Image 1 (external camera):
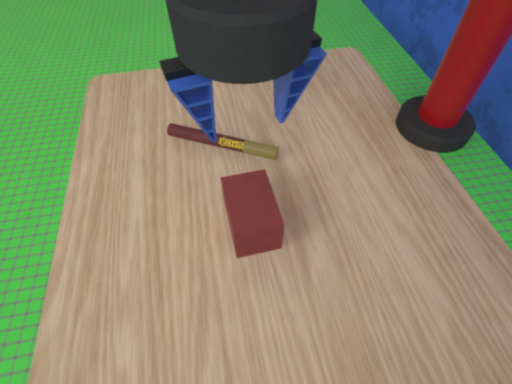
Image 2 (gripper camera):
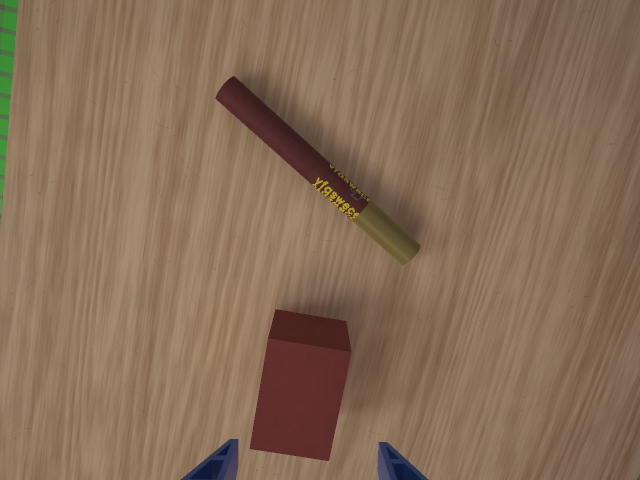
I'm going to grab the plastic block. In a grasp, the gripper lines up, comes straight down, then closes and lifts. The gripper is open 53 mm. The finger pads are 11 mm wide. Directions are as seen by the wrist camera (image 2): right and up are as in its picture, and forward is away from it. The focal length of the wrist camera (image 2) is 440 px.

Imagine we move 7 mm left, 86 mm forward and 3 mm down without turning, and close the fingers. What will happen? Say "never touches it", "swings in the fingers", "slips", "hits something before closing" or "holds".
holds
